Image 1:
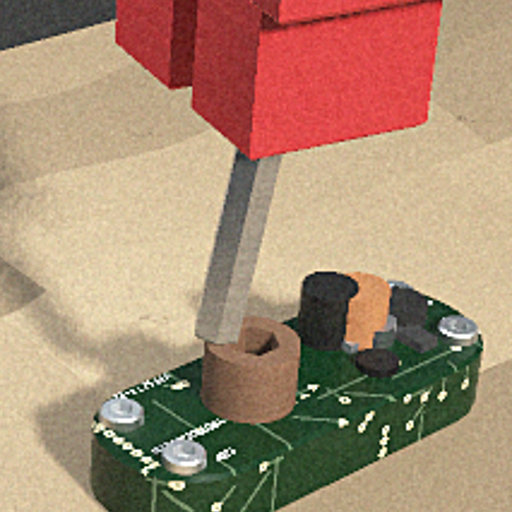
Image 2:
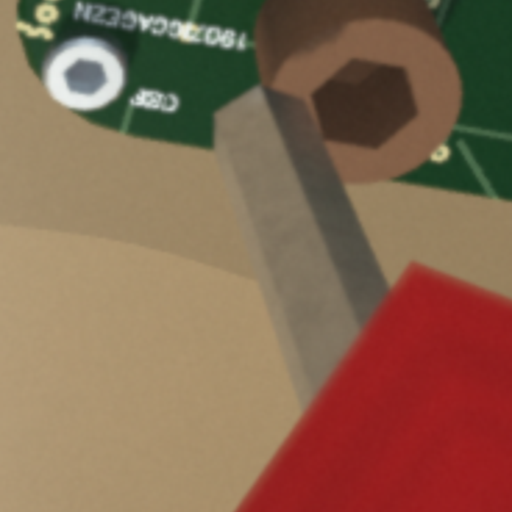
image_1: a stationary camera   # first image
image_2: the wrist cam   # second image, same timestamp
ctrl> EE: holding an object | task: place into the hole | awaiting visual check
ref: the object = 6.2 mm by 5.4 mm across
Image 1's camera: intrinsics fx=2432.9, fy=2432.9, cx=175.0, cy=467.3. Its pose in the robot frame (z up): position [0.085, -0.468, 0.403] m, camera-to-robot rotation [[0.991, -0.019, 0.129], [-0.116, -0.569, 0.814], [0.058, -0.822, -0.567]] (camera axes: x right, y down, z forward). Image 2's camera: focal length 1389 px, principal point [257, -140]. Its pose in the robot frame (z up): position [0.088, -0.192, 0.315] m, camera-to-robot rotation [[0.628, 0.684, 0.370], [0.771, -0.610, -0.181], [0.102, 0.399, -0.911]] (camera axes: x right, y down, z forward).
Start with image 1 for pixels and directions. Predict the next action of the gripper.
Tilt the object's tail end 8° left and 5° closer to the camera, pivoting on its leading end. Twist it 13° counterclockwise, as seen from its tail end. Shift the object 0.47 cm right and 0.54 cm farther from the camera. Then slide it straight in.
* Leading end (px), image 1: [215, 335]
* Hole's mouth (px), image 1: [253, 340]
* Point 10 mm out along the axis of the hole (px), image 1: [259, 271]
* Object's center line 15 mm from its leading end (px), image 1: [241, 225]
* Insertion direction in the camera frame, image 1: [-0.06, 0.82, 0.57]
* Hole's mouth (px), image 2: [365, 104]
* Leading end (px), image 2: [258, 123]
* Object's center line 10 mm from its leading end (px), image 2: [304, 242]
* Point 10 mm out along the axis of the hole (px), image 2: [396, 205]
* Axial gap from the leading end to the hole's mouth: 0.37 cm
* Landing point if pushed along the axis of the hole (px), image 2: [252, 89]
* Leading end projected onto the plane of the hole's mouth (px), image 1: [213, 360]
